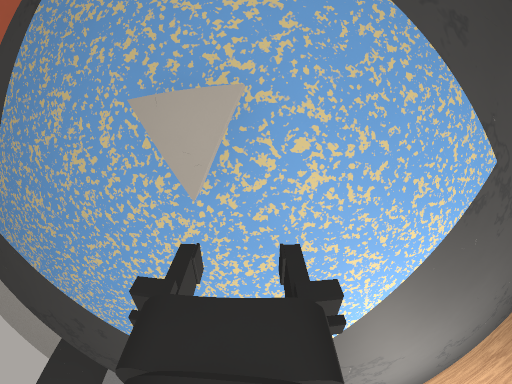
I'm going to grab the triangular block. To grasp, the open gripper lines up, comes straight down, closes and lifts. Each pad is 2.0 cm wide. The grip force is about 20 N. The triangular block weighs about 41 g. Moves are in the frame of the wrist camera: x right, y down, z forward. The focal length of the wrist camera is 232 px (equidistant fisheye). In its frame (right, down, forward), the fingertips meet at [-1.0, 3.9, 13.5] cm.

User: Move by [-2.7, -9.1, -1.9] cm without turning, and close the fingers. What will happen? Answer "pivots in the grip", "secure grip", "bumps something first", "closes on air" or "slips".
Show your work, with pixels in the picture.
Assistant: Open fingertips: [150, 101] and [231, 94]
Their height above the table: 1.2 cm
Way in: a finger hits the triangular block at [141, 120].
Answer: bumps something first

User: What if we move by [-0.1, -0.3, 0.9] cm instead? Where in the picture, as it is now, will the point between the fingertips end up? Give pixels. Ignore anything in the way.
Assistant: [239, 249]

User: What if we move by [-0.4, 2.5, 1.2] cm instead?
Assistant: [235, 286]
